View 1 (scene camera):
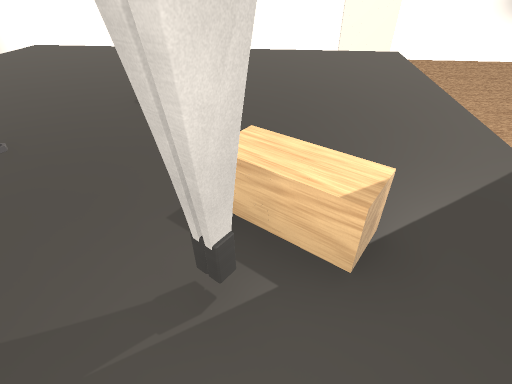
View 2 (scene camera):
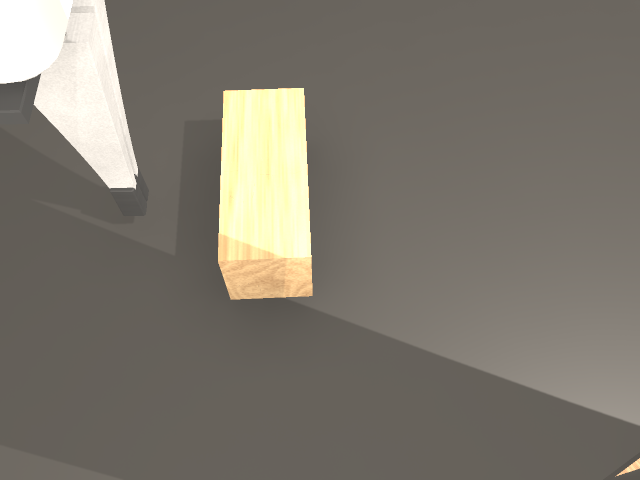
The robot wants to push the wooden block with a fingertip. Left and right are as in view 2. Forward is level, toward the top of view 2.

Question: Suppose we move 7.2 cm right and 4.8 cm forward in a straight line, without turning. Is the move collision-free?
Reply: No.
